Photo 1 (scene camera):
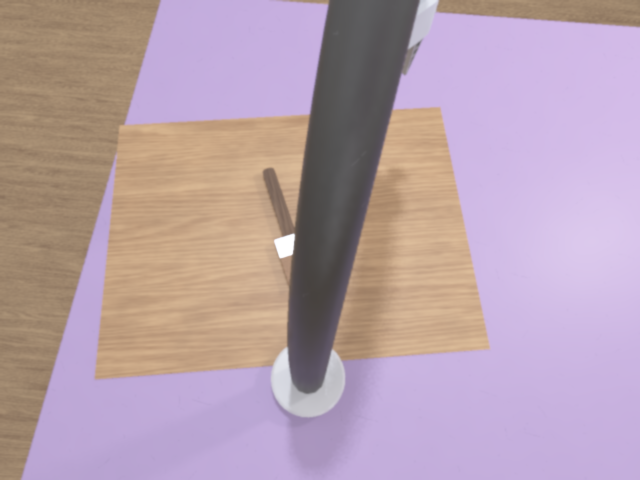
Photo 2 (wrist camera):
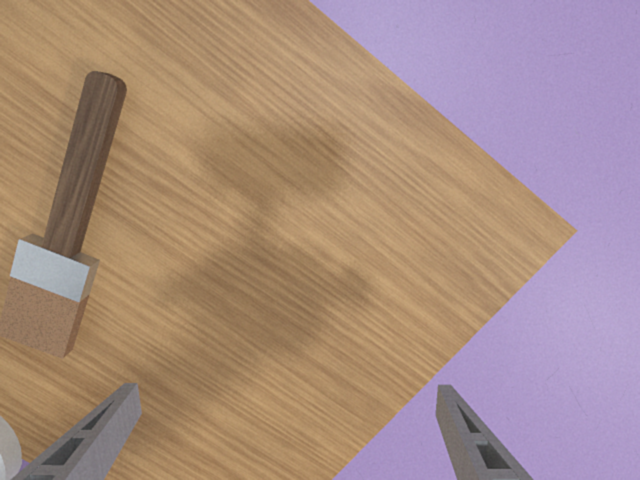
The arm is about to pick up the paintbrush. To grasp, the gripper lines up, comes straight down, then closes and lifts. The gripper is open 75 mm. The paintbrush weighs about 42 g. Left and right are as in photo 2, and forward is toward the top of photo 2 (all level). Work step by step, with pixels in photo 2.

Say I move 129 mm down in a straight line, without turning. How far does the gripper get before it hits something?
Path of the gripper's tip: (287, 399) to (308, 246)
Height above the table: 170 mm to 41 mm
Nothing is in the way.
Answer: All the way
